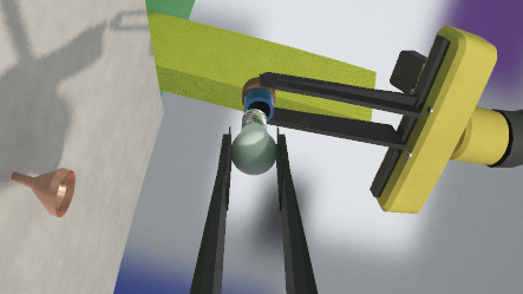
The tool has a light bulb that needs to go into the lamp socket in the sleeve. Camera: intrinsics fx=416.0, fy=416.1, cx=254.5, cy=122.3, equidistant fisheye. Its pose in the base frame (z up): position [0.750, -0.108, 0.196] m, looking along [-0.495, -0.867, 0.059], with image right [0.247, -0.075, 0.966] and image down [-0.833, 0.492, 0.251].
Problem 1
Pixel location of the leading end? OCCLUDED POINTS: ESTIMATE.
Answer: (254, 118)

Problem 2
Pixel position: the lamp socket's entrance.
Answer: (259, 110)

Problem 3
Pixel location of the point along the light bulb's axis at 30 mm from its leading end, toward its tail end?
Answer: (253, 159)

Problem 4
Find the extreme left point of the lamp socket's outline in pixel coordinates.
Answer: (247, 111)

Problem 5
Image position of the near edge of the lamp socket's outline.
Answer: (258, 100)

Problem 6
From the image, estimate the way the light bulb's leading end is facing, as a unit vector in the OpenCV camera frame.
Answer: [0.00, -0.59, 0.81]

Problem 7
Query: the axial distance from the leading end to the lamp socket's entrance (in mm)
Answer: 24.0 mm

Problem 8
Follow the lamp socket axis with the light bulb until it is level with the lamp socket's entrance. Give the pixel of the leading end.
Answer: (254, 95)

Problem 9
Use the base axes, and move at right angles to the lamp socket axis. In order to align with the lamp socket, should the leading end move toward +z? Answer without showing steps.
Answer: Yes

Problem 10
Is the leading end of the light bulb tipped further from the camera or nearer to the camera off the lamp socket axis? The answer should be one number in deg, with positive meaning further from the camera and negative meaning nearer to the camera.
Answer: -6

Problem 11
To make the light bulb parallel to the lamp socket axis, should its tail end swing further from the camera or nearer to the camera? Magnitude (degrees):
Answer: Nearer, 6°

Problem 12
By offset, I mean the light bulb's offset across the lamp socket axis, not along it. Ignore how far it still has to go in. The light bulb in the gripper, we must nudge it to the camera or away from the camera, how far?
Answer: Away from the camera, 9.2 mm.

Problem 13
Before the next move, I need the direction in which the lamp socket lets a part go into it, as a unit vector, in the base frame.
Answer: [0.00, -1.00, -0.08]

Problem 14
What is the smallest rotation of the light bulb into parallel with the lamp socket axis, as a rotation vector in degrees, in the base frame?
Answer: [-1, 0, -5]

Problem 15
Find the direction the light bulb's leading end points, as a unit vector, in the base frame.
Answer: [0.09, -0.99, -0.10]
